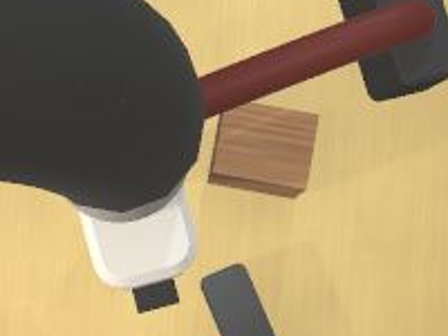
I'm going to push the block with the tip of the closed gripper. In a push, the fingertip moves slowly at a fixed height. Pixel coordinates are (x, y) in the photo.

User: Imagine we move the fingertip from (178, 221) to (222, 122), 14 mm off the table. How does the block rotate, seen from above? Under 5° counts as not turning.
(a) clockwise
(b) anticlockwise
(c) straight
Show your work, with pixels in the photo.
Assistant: In the photo, it goes mostly up.
The center of mass is at (261, 150).
The push's line passes left of the center of mass.
Pushing up, left of the center of mass, turns it clockwise.
Answer: a
